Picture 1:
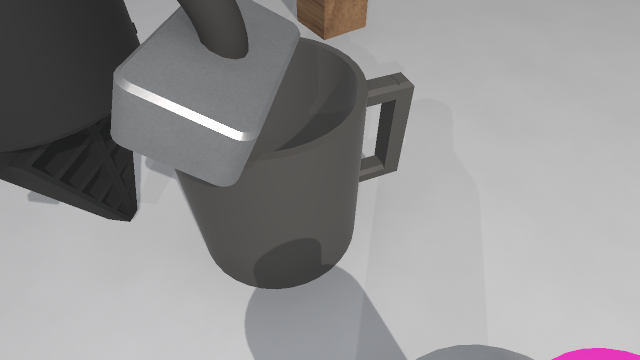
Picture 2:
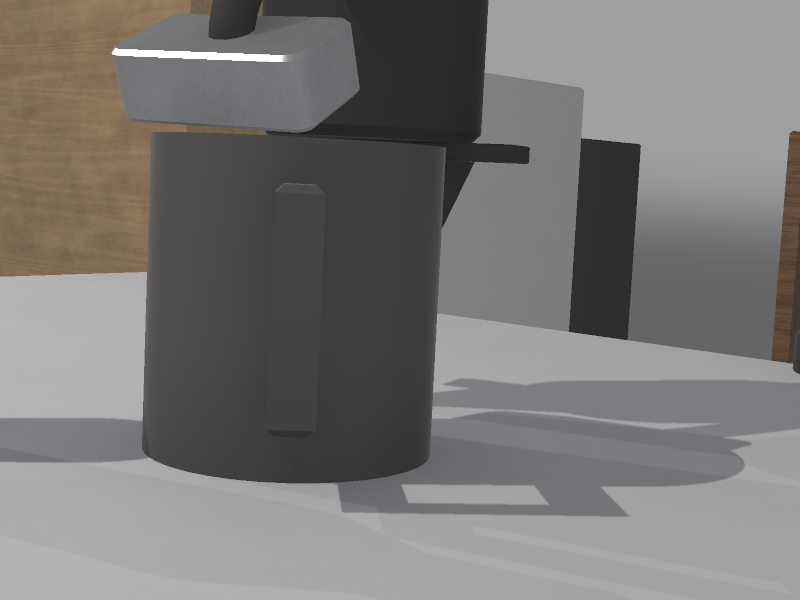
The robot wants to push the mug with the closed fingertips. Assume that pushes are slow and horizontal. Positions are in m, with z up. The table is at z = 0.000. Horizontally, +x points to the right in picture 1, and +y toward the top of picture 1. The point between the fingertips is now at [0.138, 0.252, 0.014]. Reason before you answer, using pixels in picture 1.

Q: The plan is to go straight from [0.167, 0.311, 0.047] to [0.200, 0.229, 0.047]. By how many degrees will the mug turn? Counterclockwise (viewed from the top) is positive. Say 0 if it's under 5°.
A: Center of mass: [285, 172]
Path: [185, 97] to [215, 209]
Looking along the push, its line passes 0.037 m right of the center of mass.
Pushing on the right turns it counterclockwise.
Answer: 58
